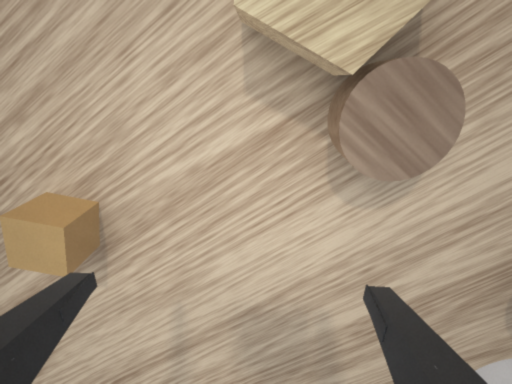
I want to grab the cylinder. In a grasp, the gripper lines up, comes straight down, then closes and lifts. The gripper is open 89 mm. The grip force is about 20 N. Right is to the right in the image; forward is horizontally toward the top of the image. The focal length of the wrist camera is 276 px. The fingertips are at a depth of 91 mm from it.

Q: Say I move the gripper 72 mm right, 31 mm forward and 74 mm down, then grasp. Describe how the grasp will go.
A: It's held firmly, and lifts cleanly.

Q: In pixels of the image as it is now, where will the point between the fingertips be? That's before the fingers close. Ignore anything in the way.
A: [379, 144]

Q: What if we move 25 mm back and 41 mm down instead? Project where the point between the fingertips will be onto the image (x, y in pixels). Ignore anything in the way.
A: [240, 268]

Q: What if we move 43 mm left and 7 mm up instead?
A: [88, 297]

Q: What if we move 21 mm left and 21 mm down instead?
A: [184, 247]

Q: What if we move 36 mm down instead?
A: [238, 229]

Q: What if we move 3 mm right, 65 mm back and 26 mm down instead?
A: [245, 351]

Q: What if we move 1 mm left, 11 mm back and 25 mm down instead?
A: [235, 265]

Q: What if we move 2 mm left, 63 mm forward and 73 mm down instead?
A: [237, 78]
